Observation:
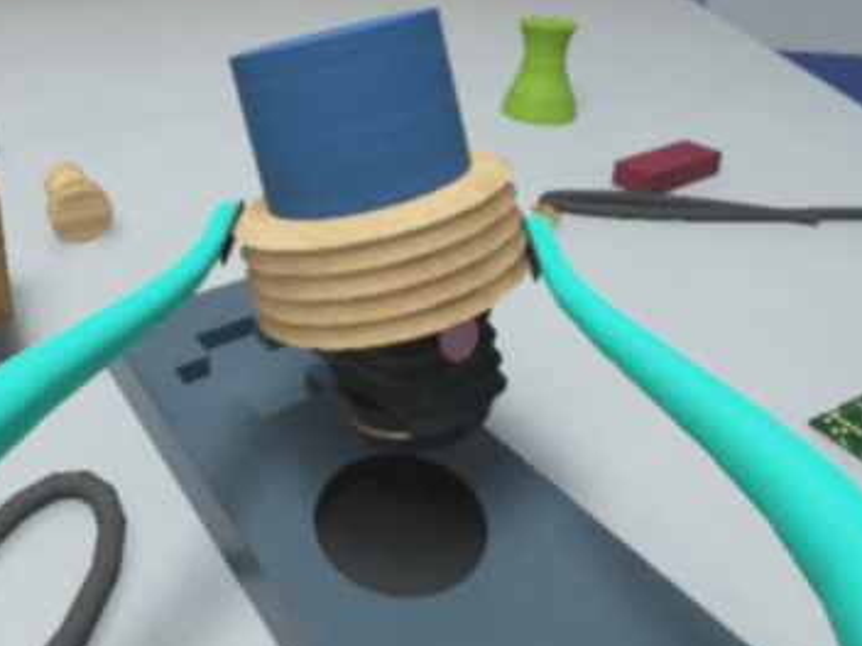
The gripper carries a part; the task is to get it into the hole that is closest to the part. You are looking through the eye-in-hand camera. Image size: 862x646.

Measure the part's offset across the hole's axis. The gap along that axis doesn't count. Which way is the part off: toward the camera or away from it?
Away from the camera, 13.8 mm.

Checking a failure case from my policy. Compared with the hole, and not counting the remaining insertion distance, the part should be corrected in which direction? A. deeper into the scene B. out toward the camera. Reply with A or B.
B

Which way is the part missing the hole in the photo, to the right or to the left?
It's missing it to the right.

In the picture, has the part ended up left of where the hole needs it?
No

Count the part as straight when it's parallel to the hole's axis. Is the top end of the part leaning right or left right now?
Left

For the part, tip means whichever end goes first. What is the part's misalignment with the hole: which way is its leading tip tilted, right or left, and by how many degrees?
Right, 15.8 degrees

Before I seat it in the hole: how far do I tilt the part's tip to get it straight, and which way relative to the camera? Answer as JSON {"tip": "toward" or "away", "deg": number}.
{"tip": "away", "deg": 8.0}

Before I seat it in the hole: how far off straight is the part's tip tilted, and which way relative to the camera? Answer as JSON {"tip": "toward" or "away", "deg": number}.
{"tip": "toward", "deg": 8.0}

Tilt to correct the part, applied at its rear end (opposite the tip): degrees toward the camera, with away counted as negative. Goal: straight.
8.0°
